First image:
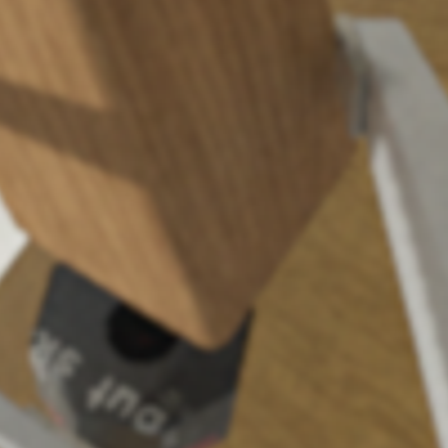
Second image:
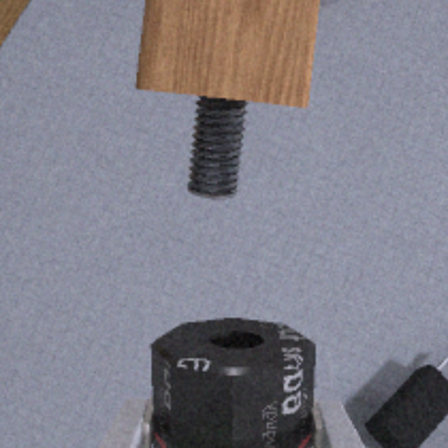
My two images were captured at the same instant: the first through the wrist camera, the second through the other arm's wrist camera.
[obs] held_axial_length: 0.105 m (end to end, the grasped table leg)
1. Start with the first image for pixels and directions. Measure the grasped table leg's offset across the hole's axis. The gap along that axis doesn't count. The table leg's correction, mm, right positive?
-8 mm

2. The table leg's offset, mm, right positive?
8 mm

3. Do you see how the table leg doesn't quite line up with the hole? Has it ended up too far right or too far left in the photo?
It's ended up too far right.

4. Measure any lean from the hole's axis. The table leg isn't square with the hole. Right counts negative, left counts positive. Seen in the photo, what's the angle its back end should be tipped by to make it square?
-11°

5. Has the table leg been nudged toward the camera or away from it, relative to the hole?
Away from it

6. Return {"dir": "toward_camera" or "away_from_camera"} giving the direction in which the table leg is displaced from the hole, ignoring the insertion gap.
{"dir": "away_from_camera"}
